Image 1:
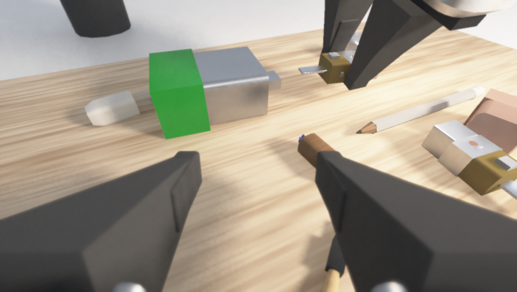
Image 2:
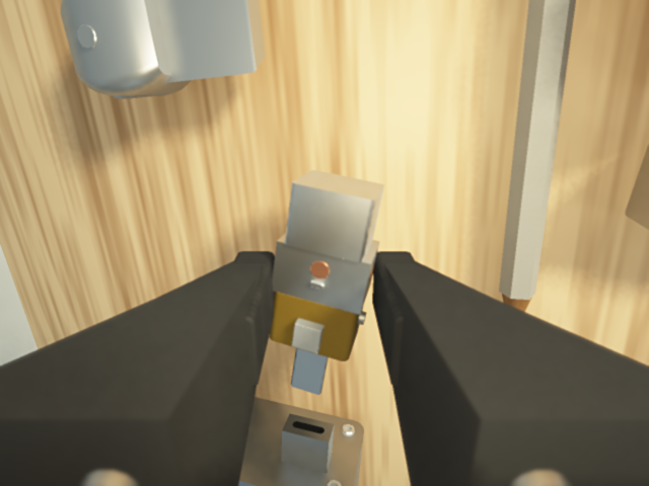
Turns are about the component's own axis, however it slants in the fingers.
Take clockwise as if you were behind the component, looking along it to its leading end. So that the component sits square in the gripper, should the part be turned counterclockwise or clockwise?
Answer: Counterclockwise
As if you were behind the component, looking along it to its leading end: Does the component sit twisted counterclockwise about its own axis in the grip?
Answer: No
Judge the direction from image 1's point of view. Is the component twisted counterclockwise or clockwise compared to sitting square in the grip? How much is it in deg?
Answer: 15 degrees counterclockwise
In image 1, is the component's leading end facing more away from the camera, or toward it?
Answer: Toward
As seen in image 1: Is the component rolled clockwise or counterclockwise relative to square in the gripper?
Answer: Counterclockwise
